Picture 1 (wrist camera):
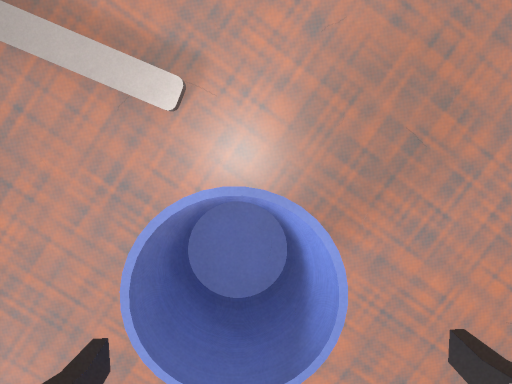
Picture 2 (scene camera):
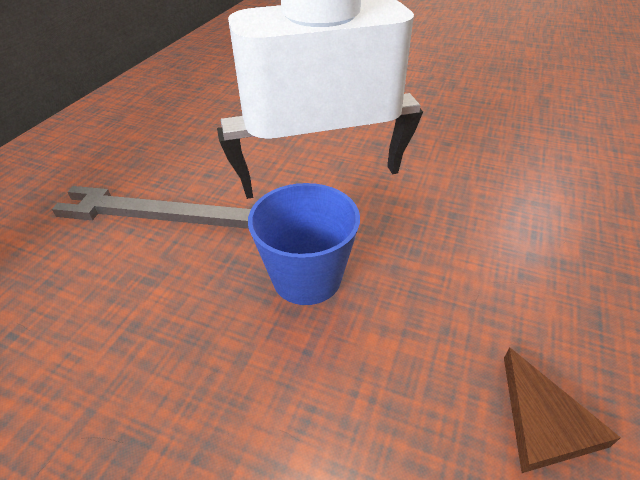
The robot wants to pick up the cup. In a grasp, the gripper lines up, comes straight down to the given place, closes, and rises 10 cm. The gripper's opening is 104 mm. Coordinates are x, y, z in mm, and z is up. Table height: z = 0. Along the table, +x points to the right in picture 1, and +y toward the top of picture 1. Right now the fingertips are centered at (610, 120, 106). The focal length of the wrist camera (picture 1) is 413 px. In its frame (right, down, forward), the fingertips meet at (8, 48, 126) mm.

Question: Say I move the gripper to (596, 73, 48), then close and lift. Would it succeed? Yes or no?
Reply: No
